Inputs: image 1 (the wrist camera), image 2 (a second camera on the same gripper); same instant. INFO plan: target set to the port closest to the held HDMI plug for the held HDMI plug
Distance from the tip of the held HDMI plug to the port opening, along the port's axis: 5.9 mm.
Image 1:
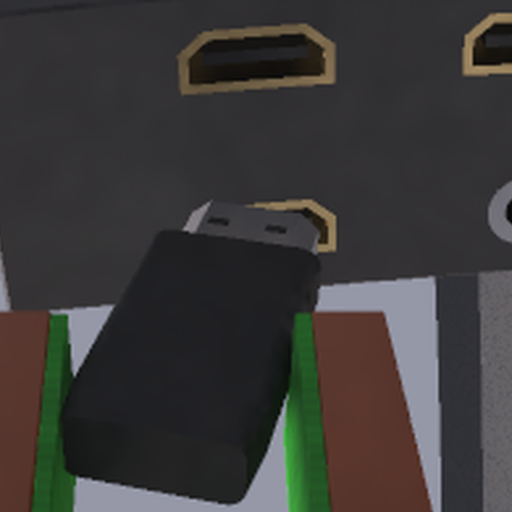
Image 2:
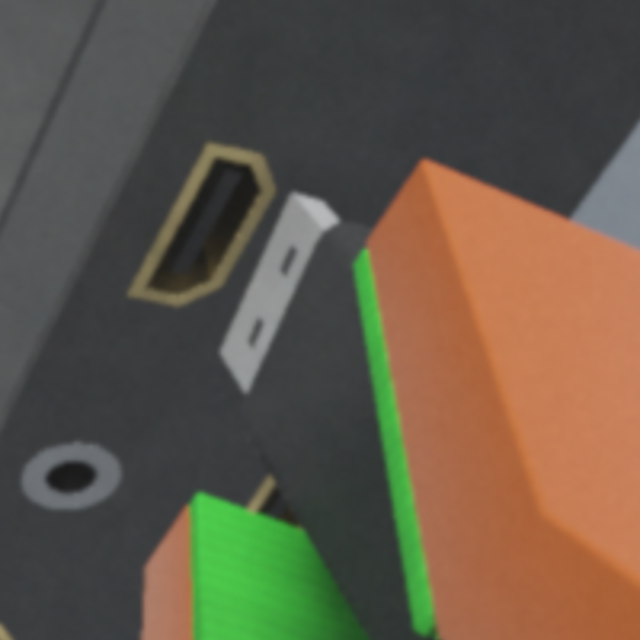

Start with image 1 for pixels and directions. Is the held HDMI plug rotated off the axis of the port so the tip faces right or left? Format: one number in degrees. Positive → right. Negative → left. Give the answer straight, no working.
18
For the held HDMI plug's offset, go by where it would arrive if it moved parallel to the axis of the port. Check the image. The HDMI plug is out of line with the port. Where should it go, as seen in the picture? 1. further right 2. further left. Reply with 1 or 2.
1
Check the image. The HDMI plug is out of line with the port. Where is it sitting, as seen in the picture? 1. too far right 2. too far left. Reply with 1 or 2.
2
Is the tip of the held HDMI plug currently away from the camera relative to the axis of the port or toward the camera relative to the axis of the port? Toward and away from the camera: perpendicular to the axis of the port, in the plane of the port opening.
Toward
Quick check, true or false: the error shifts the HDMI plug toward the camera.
True
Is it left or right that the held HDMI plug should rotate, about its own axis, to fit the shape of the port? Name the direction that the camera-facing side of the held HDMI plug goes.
Left
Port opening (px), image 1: (264, 230)
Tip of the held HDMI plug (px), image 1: (255, 223)
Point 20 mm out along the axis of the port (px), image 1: (286, 330)
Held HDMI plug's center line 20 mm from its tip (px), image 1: (209, 326)
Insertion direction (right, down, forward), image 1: [-0.06, -0.62, 0.78]
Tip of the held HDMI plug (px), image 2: (279, 279)
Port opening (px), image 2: (207, 230)
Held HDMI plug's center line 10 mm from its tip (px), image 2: (324, 339)
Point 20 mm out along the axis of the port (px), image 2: (252, 420)
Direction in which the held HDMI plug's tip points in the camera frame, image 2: [-0.24, -0.38, 0.89]
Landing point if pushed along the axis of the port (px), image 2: (265, 228)
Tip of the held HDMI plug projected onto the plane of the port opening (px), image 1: (249, 197)
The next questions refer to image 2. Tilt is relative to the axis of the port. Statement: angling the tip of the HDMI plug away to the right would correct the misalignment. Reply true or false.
true
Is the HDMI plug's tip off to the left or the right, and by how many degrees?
The left, 11°
